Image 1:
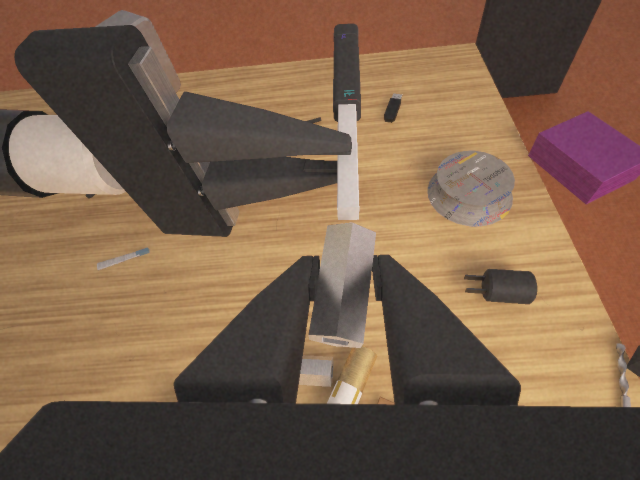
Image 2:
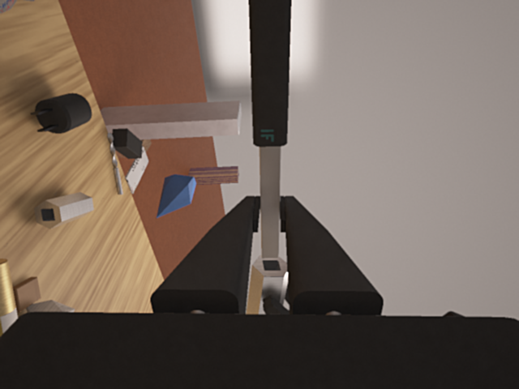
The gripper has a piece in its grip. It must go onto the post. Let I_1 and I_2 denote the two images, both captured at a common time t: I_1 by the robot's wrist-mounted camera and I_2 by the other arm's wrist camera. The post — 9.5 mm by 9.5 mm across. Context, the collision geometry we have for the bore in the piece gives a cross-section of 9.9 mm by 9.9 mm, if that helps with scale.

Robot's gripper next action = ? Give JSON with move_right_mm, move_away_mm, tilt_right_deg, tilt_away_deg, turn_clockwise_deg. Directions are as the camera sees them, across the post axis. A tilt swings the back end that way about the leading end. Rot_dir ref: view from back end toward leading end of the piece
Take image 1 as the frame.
{"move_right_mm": -0.9, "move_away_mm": 1.0, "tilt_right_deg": 8, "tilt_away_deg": -8, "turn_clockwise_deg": -5}

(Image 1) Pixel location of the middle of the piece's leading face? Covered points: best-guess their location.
(350, 234)

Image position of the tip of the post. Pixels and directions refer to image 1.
(348, 213)

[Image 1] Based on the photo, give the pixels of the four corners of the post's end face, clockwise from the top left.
(337, 207), (359, 206), (359, 219), (337, 220)

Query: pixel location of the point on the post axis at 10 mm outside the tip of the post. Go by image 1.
(348, 232)

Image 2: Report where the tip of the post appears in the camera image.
(269, 252)

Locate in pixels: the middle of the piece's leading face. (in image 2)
(271, 265)

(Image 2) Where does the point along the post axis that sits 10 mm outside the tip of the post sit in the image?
(269, 264)

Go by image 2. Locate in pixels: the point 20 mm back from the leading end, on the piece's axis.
(267, 291)

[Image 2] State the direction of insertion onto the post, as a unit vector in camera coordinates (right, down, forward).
[-0.01, -0.84, -0.54]

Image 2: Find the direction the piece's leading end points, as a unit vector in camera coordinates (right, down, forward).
[0.12, -0.91, -0.40]

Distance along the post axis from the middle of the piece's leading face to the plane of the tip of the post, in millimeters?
11 mm

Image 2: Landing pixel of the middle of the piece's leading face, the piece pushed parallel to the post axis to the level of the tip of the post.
(271, 250)

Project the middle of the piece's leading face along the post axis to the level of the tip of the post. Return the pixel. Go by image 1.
(350, 212)
